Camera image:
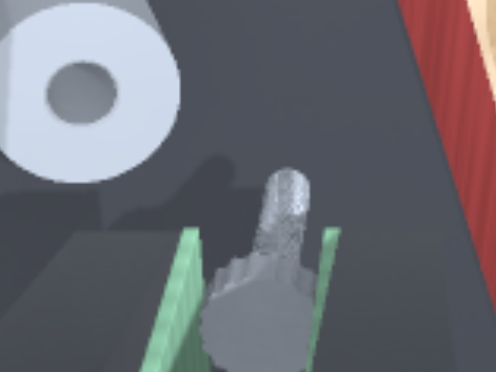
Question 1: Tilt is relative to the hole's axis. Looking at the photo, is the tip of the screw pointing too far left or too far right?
It's pointing too far right.
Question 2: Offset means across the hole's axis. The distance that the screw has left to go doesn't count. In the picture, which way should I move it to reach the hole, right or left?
left
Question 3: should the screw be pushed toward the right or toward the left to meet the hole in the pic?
toward the left
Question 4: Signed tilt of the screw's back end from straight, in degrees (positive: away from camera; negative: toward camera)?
-6.6°
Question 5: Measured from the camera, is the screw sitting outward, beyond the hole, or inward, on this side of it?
Outward
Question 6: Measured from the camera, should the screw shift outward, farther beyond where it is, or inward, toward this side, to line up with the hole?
Inward
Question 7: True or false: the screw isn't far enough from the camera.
False
